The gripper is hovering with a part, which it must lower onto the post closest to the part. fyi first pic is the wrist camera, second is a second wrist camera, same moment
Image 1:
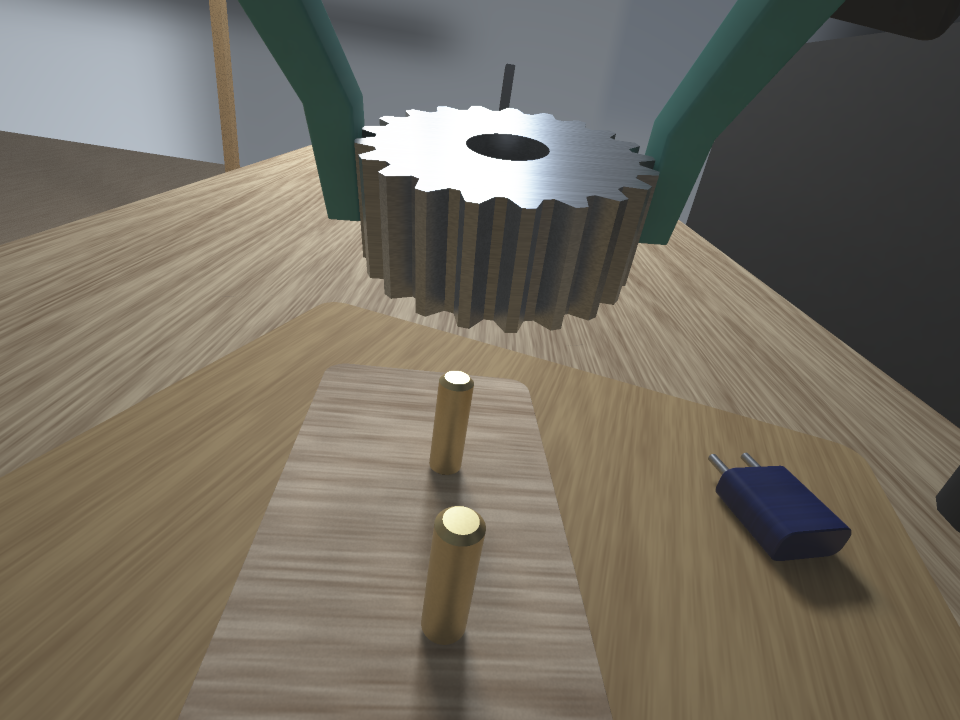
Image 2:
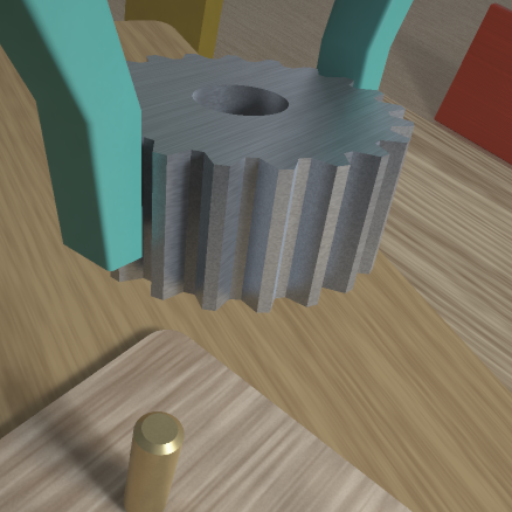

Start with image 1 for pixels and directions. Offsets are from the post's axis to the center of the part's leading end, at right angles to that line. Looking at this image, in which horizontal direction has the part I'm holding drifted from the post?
To the left.
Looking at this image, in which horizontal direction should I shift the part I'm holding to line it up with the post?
To the right.
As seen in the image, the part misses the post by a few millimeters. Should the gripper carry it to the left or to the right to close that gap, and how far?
To the right, 2 mm
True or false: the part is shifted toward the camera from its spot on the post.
False
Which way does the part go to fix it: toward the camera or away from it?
Toward the camera, 4 mm.
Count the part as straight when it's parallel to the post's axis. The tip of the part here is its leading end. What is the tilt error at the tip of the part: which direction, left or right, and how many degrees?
Right, 2°
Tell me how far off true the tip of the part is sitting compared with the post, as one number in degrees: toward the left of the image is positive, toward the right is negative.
-2°
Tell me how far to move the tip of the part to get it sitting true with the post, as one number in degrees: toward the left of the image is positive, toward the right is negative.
2°
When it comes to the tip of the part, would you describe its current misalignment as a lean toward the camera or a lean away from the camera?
Away
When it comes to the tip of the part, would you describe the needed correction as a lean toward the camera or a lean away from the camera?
Toward
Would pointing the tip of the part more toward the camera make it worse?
No
